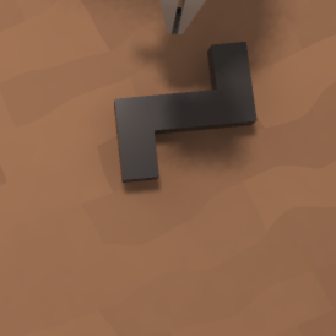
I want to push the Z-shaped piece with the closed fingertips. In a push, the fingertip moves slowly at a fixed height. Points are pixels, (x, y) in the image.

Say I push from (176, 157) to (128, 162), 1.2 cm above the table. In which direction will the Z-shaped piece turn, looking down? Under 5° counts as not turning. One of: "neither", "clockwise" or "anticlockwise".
clockwise
